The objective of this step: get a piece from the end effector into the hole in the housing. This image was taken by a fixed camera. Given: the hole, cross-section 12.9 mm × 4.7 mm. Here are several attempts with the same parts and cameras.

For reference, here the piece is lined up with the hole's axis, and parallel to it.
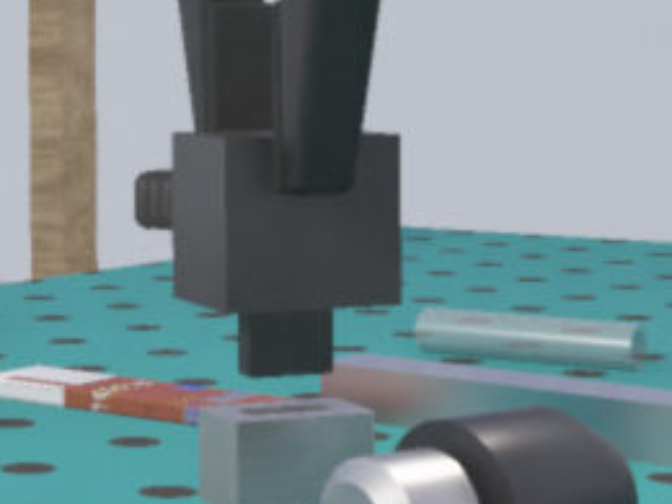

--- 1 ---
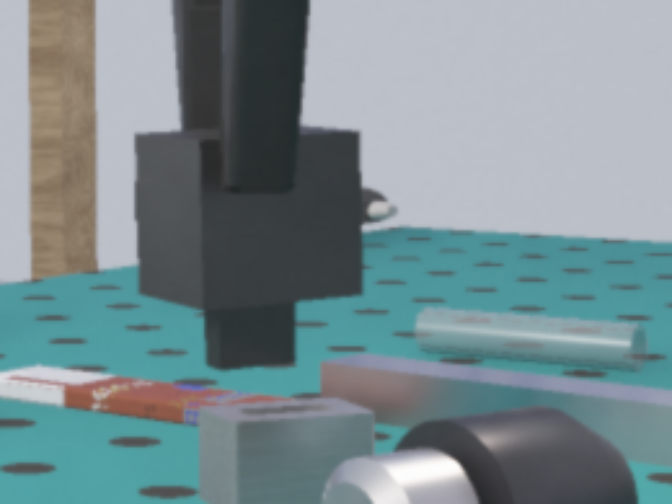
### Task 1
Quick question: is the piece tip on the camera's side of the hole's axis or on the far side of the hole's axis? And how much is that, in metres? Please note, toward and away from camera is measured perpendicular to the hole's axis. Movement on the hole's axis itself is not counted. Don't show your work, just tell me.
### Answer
Far side, 0.009 m
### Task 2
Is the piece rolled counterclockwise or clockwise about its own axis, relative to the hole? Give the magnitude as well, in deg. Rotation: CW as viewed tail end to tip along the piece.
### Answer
Counterclockwise, 7°
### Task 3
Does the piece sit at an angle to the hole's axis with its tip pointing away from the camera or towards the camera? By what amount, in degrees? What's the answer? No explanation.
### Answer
Away, 1°
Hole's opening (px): (285,409)
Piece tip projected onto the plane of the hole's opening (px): (251,398)

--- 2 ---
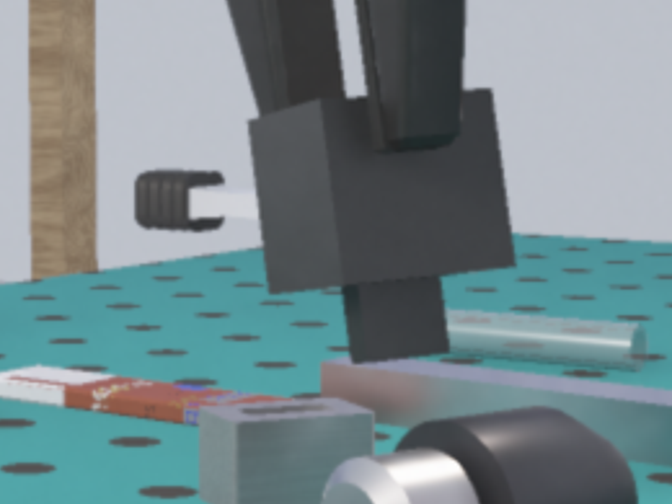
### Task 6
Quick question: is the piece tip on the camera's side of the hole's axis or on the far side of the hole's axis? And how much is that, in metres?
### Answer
Camera's side, 0.017 m
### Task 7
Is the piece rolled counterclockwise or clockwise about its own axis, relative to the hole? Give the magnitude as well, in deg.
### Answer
Counterclockwise, 5°
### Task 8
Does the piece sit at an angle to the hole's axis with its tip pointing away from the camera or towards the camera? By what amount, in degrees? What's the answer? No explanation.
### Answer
Towards, 8°
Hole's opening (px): (285,409)
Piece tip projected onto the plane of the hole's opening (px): (401,434)

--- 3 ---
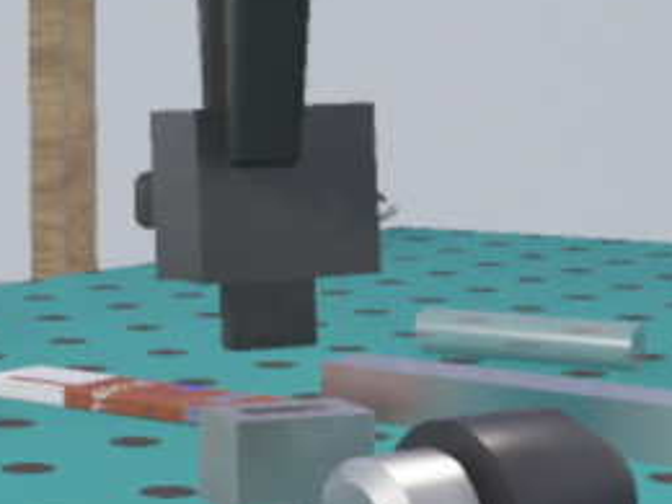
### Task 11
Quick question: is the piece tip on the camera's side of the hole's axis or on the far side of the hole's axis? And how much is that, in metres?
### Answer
Camera's side, 0.001 m
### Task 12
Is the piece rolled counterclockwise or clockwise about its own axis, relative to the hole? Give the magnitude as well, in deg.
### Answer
Clockwise, 2°
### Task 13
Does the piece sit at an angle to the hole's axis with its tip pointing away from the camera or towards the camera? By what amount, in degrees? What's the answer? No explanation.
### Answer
Towards, 2°
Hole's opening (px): (285,409)
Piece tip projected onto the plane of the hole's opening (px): (270,410)

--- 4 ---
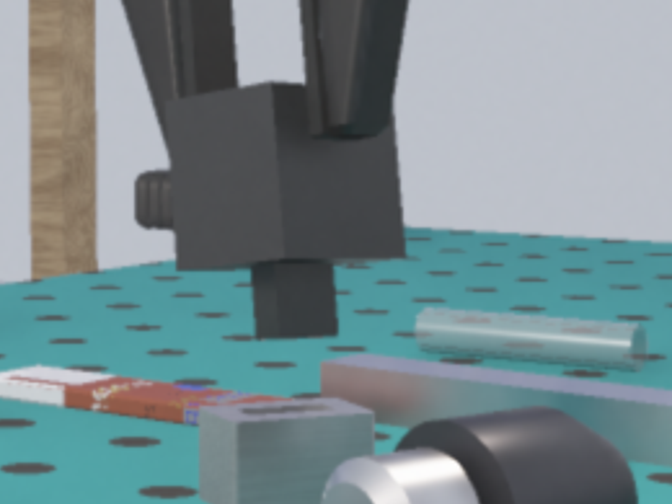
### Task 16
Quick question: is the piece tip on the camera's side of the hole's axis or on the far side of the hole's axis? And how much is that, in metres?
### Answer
Camera's side, 0.005 m
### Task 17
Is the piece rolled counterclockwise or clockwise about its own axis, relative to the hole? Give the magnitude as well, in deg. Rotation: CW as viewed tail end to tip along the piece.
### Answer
Counterclockwise, 25°
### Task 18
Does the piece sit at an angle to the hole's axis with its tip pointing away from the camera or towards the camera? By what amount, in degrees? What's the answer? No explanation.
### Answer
Towards, 9°
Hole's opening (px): (285,409)
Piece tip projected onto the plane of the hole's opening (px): (298,415)

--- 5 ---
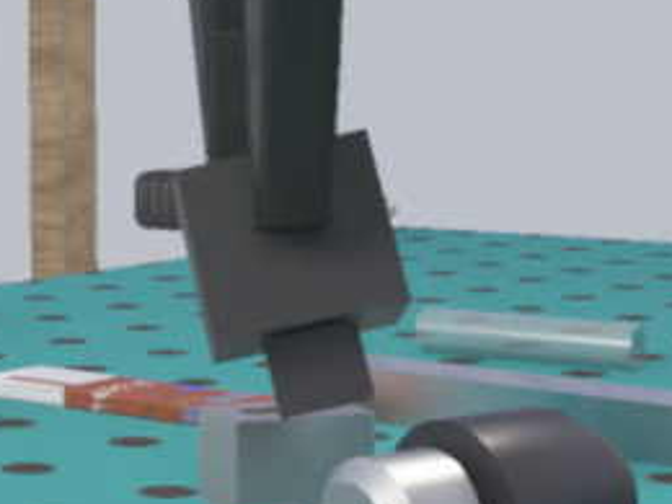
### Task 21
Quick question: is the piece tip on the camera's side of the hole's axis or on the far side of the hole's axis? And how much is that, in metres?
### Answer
Camera's side, 0.015 m
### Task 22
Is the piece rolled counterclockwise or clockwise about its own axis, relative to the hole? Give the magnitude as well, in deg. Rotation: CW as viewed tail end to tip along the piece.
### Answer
Clockwise, 20°
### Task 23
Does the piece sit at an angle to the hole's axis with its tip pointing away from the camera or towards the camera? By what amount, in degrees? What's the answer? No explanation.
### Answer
Towards, 17°
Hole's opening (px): (285,409)
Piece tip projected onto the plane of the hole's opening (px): (327,430)

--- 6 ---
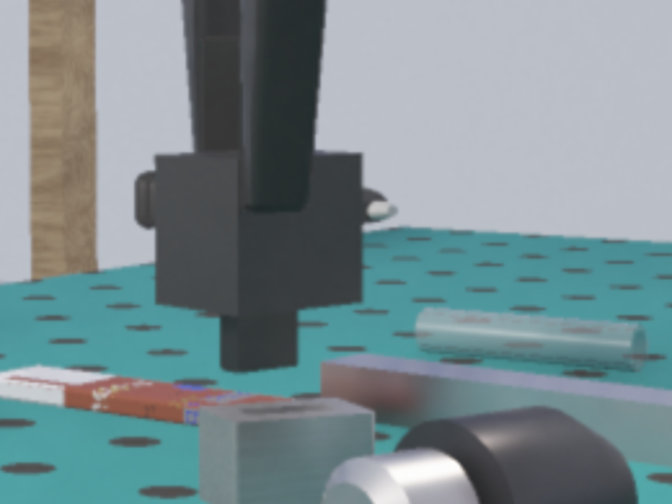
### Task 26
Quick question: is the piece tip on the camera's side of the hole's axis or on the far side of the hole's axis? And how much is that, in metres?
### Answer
Far side, 0.035 m
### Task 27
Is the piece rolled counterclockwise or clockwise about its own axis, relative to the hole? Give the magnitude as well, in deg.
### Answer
Counterclockwise, 18°
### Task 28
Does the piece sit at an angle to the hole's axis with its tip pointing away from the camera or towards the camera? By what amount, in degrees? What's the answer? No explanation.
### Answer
0°
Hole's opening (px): (285,409)
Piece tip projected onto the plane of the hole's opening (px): (259,369)

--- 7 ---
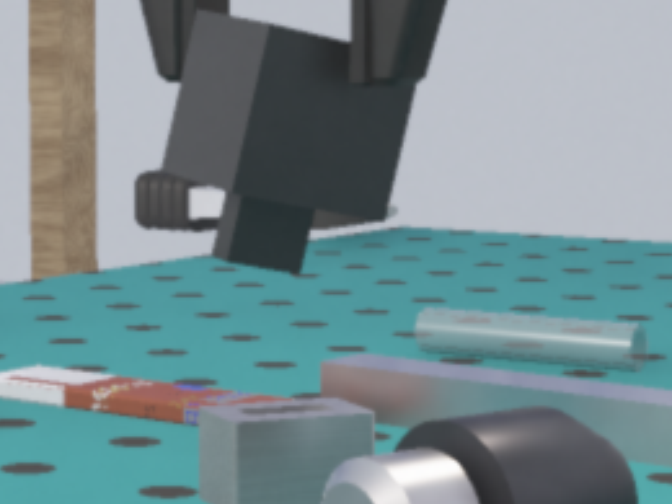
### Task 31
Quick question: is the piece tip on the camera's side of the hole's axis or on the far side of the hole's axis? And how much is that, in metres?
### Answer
Far side, 0.004 m
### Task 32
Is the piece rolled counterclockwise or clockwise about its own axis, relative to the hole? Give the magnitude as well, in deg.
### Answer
Counterclockwise, 9°
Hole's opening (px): (285,409)
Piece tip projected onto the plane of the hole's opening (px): (256,403)
